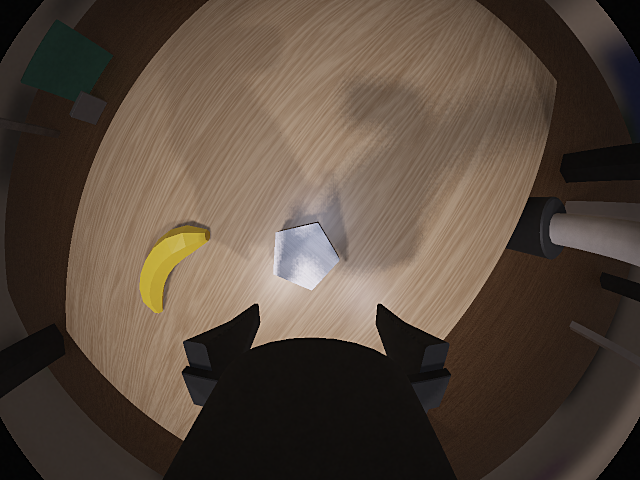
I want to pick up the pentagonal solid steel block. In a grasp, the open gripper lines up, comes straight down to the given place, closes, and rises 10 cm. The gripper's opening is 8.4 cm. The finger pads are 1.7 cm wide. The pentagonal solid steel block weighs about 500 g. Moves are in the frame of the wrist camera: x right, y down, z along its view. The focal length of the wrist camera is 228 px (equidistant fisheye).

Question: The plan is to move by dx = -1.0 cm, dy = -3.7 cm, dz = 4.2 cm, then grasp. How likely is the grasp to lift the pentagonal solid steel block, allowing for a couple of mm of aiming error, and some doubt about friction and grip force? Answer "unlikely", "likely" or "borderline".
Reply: borderline

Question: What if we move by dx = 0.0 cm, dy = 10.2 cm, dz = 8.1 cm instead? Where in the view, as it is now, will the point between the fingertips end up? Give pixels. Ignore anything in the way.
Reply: (318, 372)

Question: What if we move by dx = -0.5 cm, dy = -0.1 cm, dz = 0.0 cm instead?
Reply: (310, 314)

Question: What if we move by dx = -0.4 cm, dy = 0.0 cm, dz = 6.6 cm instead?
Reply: (314, 293)

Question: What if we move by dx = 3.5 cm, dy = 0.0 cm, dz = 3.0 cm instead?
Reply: (359, 303)

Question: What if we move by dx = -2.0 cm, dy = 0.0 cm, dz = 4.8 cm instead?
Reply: (295, 298)

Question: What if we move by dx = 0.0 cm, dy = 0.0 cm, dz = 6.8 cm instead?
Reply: (318, 293)

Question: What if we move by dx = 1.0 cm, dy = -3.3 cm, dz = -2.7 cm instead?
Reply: (334, 276)

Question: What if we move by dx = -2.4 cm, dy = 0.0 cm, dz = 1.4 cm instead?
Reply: (286, 309)
